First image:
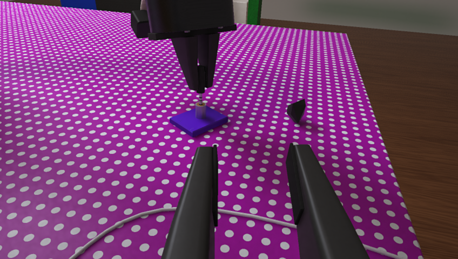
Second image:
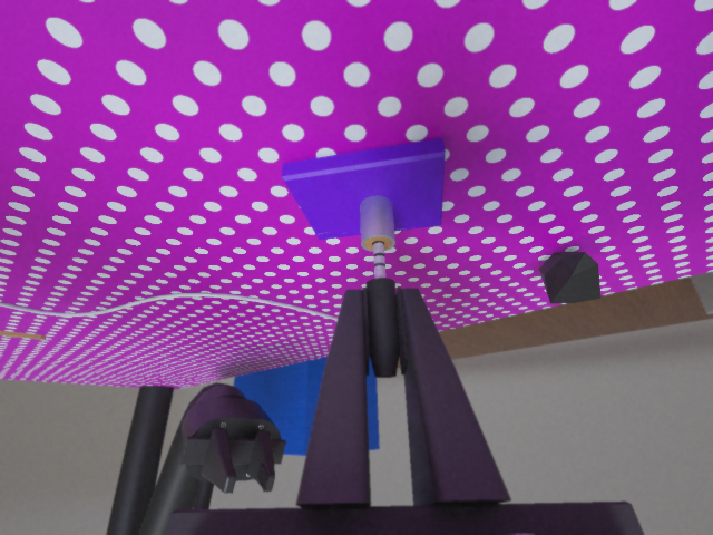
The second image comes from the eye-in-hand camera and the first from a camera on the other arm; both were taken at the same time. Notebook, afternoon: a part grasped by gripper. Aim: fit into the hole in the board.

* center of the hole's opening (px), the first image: (200, 104)
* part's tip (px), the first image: (200, 104)
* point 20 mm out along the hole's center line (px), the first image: (200, 86)
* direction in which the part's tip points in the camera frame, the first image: [-0.04, 0.86, 0.51]
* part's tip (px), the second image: (378, 243)
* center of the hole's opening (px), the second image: (378, 243)
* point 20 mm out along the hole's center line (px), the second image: (381, 301)
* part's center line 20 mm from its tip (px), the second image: (381, 301)
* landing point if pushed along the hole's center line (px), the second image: (378, 243)
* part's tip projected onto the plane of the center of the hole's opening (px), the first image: (200, 104)
